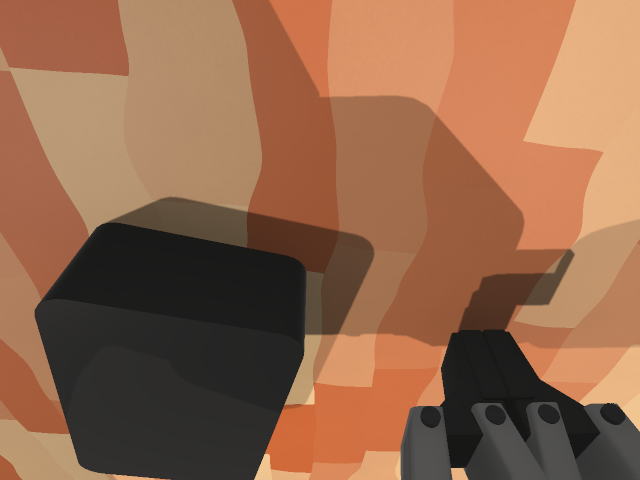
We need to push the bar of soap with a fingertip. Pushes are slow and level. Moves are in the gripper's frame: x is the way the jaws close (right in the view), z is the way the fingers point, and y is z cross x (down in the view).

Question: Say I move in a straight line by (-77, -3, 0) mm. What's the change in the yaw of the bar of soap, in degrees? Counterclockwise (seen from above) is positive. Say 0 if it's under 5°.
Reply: 20
